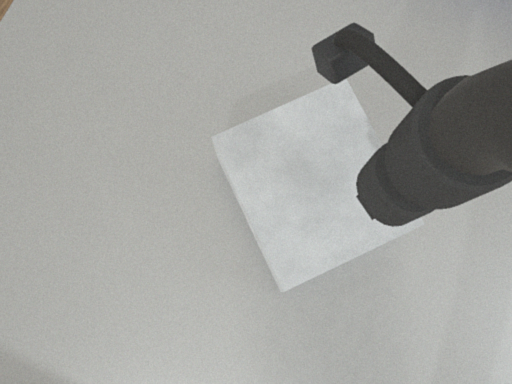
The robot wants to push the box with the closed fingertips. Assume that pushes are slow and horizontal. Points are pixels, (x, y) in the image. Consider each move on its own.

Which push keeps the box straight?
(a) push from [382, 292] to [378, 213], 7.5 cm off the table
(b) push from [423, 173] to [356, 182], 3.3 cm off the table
(b)

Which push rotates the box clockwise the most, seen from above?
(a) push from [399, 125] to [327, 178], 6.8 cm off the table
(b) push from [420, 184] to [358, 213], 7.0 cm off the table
(b)

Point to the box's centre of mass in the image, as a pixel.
[311, 187]

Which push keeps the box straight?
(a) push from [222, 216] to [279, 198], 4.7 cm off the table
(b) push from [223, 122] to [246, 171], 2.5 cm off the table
(a)
